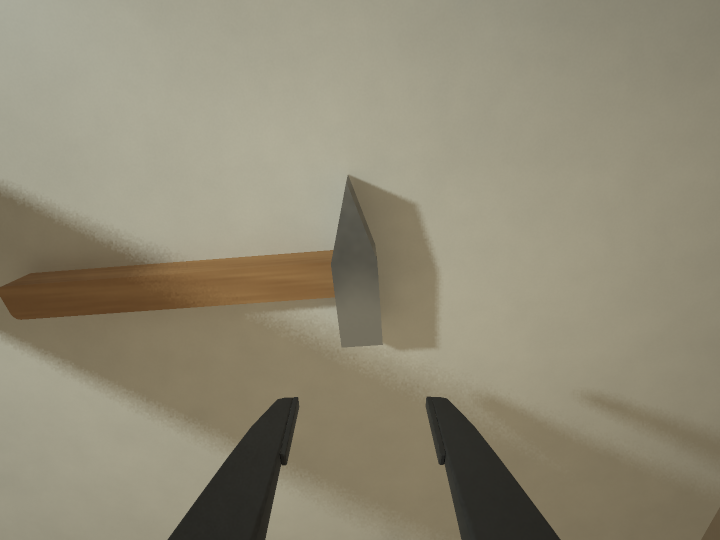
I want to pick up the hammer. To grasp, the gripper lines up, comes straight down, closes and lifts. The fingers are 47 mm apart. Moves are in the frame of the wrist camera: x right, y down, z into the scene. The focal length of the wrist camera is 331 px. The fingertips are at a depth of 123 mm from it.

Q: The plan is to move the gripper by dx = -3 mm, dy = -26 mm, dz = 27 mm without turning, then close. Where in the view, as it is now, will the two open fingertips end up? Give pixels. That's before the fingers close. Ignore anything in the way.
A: (303, 321) and (407, 320)

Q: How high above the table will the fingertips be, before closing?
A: 24 mm

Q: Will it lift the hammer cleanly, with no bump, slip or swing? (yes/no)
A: no

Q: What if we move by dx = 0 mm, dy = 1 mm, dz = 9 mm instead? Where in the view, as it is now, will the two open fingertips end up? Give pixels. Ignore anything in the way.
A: (303, 395) and (421, 394)

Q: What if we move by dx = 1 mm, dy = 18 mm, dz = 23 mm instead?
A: (312, 420) and (418, 420)

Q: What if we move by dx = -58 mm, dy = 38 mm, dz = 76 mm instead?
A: (226, 414) and (304, 413)

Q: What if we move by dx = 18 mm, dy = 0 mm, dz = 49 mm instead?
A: (350, 364) and (441, 363)

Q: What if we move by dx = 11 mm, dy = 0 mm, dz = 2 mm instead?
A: (328, 399) and (452, 398)

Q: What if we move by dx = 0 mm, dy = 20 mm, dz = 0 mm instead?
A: (299, 456) and (425, 455)
